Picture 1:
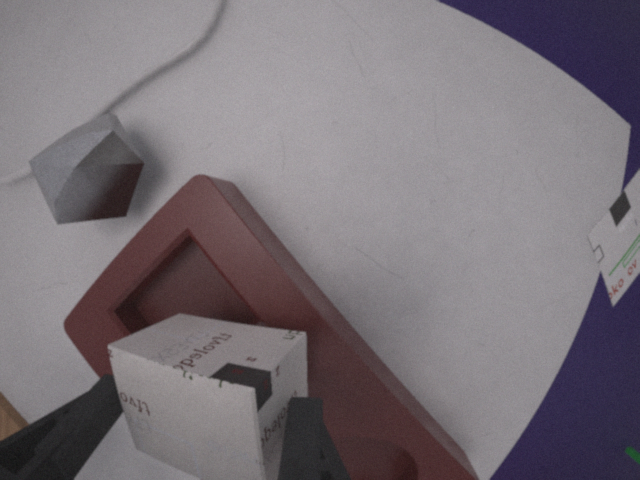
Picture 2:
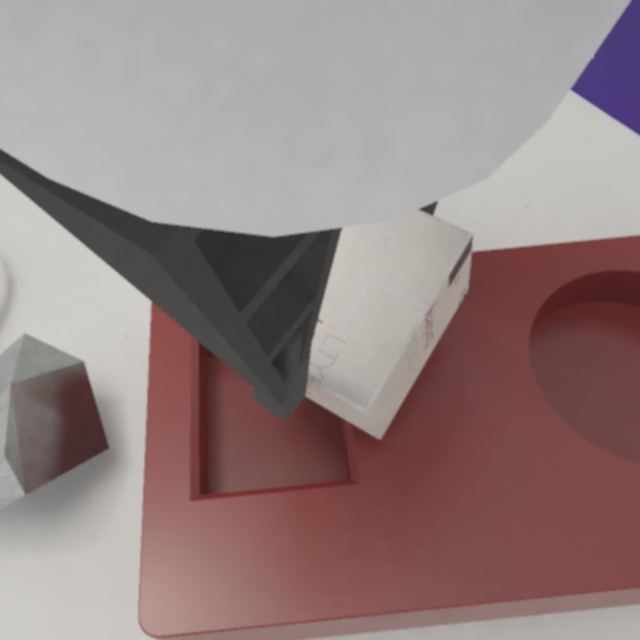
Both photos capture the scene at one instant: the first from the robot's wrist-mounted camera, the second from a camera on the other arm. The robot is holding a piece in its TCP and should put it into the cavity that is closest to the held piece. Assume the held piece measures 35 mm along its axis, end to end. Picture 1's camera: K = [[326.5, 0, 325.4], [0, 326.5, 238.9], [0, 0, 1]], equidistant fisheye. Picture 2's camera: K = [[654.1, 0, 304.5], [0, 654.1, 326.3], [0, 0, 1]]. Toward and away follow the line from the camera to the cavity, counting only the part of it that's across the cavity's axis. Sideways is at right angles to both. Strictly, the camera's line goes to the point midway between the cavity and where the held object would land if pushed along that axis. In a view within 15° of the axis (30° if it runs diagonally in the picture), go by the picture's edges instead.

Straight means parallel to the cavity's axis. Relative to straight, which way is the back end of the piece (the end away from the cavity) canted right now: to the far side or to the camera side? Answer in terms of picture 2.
Camera side

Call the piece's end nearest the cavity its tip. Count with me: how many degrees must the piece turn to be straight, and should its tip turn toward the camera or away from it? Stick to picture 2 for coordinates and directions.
12 degrees, toward the camera.

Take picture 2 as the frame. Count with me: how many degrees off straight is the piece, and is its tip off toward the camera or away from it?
12 degrees, away from the camera.

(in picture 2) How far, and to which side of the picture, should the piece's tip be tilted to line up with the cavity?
9° to the left

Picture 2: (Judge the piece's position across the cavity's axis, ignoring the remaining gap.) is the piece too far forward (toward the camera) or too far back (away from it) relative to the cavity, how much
too far back, 13 mm

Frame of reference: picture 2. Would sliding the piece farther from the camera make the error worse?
Yes

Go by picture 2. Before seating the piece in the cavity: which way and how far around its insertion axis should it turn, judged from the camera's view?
counterclockwise 39°

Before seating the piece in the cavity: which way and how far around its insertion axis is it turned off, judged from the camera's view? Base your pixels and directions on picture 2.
clockwise 39°

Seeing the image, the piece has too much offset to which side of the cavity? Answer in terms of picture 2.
The right
